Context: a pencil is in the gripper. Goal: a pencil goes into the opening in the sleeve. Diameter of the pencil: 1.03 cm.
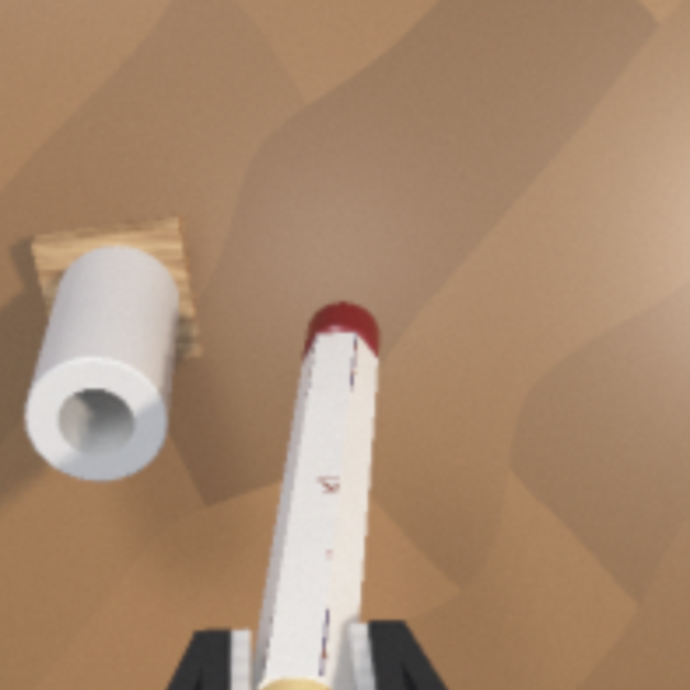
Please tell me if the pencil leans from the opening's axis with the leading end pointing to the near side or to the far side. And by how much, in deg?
1° to the near side
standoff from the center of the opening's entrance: 5.8 mm

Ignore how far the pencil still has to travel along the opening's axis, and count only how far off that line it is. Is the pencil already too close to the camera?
Yes

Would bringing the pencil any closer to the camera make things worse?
Yes

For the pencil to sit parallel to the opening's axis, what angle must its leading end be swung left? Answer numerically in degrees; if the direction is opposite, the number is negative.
7

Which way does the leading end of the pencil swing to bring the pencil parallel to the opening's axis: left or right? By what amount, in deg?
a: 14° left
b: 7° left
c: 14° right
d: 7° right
b
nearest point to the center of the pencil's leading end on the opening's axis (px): (92, 442)
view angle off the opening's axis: 31°
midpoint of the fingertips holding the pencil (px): (300, 654)
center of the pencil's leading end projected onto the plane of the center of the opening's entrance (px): (341, 313)

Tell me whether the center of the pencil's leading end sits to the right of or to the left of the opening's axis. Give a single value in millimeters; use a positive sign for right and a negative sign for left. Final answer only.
35.8
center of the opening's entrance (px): (95, 422)
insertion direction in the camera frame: [-0.03, -0.52, 0.85]
